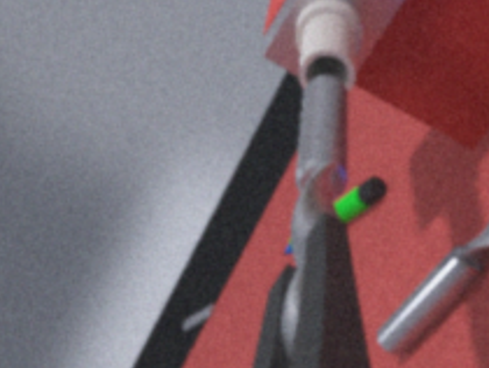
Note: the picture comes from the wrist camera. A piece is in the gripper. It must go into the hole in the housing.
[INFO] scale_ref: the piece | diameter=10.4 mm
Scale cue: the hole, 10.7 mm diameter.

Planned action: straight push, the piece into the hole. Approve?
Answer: Yes. It's lined up and straight, so slide it straight in.
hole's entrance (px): [327, 75]
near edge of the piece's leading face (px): [326, 77]
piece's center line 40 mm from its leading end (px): [321, 183]
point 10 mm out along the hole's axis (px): [326, 93]
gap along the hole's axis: 10.1 mm
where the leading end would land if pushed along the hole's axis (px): [327, 75]
